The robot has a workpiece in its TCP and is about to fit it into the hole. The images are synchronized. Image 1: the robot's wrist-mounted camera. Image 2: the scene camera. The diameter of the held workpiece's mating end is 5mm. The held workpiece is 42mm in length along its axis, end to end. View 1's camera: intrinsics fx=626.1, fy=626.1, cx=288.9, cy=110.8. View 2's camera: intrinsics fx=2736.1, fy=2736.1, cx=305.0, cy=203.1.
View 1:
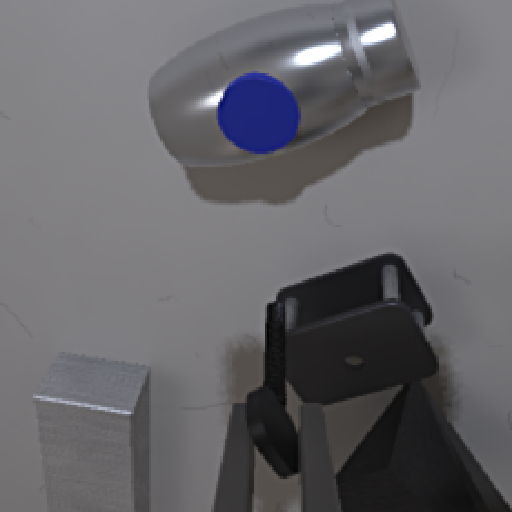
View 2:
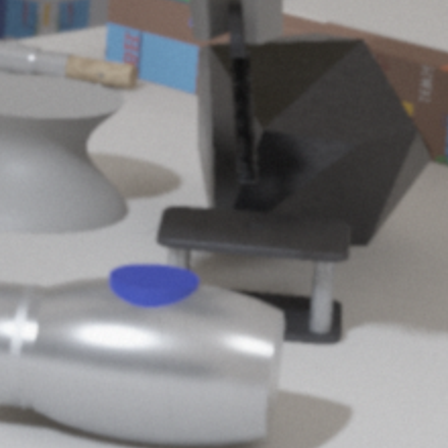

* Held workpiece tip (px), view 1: (275, 308)
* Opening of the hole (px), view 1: (353, 363)
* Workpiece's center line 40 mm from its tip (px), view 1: (274, 450)
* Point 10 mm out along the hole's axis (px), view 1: (353, 390)
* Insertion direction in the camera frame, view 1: [0.11, -0.43, 0.89]
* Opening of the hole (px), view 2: (255, 226)
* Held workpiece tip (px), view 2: (248, 181)
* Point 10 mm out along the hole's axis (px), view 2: (259, 187)
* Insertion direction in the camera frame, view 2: [-0.09, 0.96, 0.27]
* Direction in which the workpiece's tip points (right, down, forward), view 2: [0.06, 0.96, 0.27]
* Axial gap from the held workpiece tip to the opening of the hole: 24.2 mm
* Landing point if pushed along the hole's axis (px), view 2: (239, 282)
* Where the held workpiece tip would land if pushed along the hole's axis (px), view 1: (287, 246)

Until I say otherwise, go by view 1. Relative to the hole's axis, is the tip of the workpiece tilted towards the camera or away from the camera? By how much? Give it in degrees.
Away, 5 degrees

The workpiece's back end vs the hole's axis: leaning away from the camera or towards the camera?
Towards

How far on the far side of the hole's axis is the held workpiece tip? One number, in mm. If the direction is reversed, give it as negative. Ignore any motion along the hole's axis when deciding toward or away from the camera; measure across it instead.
-41.5

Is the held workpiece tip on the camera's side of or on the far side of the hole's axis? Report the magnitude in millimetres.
Camera's side, 41.5 mm

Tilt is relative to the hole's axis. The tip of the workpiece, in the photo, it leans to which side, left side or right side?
left

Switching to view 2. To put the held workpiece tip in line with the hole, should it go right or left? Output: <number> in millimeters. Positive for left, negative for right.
-2.7

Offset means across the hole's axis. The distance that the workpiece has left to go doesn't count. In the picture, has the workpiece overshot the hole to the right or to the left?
It has overshot to the left.
